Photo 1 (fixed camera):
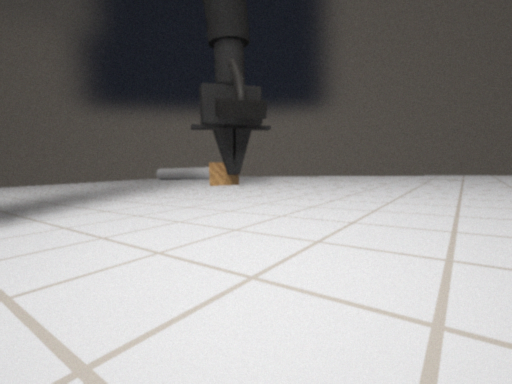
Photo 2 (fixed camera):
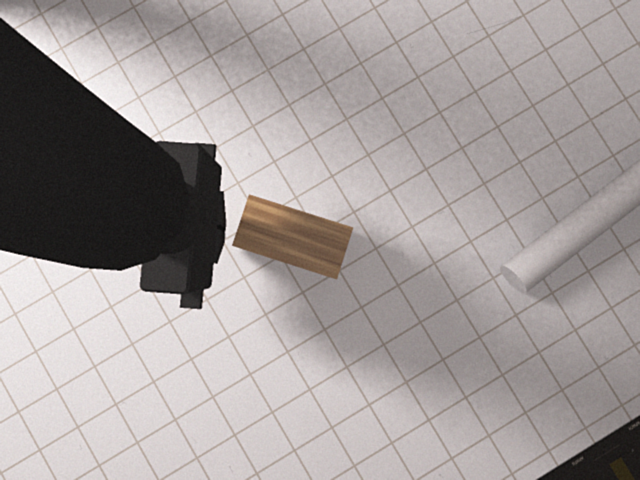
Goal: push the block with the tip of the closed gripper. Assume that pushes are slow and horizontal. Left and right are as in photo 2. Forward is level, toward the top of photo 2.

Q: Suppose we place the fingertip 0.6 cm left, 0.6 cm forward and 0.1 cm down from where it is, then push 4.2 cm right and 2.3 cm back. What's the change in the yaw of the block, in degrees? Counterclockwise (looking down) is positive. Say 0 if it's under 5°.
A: 18
